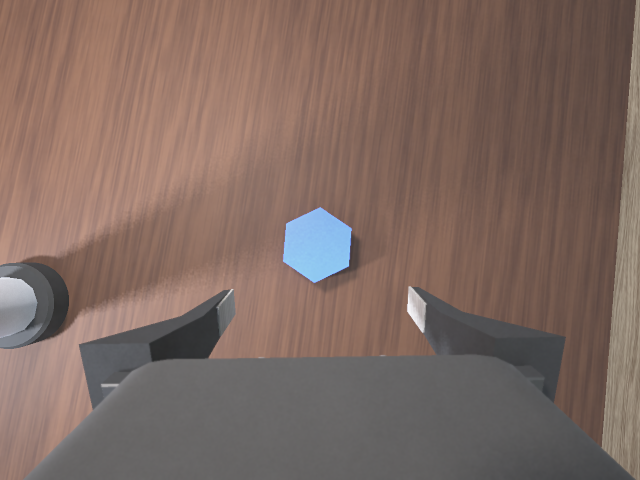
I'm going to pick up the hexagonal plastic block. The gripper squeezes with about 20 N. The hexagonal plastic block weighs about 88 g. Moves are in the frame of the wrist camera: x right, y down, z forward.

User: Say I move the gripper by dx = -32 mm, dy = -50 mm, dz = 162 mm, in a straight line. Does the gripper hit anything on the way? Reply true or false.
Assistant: true

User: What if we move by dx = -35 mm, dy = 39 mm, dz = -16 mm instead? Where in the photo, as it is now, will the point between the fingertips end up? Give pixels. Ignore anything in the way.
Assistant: (253, 382)

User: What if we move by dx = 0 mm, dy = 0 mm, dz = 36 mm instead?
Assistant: (321, 288)

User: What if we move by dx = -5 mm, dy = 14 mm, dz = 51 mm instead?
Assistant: (314, 303)

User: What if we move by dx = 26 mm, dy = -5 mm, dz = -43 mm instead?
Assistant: (383, 311)

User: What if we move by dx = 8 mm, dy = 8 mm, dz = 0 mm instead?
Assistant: (335, 314)

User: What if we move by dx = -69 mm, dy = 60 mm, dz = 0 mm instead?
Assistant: (202, 404)

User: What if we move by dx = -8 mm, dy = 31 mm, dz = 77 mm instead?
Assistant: (312, 315)

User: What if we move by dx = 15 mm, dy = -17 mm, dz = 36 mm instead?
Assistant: (342, 265)
